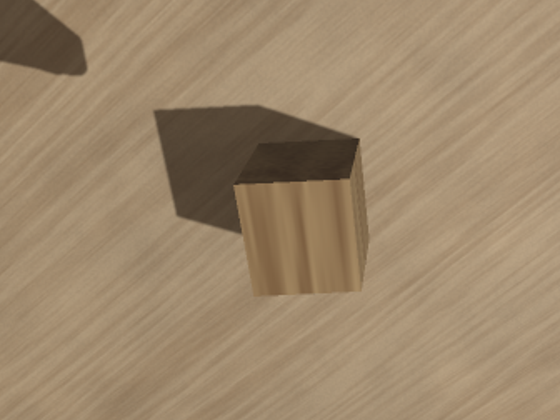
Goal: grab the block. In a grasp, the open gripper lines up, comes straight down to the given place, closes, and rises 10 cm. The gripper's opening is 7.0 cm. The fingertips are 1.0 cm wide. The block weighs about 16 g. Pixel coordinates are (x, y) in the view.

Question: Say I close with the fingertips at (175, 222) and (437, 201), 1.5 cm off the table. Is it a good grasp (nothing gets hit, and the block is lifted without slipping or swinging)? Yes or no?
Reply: Yes
